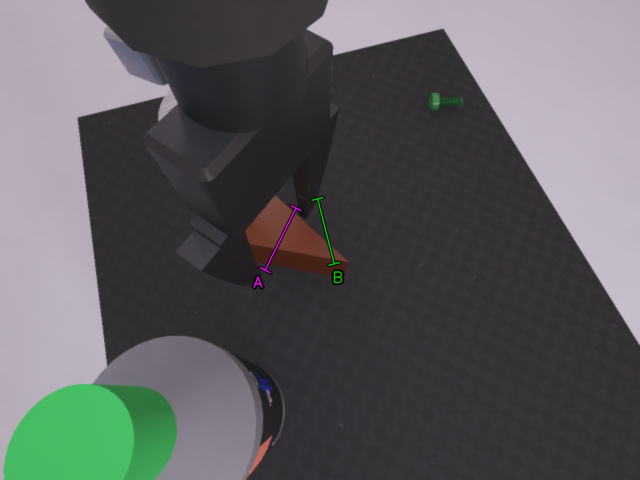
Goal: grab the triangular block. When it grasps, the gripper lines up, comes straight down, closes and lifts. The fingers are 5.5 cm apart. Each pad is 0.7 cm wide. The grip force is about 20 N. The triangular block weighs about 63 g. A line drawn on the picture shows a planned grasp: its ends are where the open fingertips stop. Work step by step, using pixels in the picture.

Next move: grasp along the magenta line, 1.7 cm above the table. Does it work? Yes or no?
Open fingertips: (265, 270) and (295, 208)
Way in: clear.
The fingers overlap it by 2.3 cm from their tips.
Width at the pads: 3.5 cm
Once gripped, the pads press on it about 15° from head-on.
Weight: about 63 g
Center of mass: (285, 240), 0.5 cm horizontally from the middle of where it's gripped
The pads can hold that.
Answer: Yes
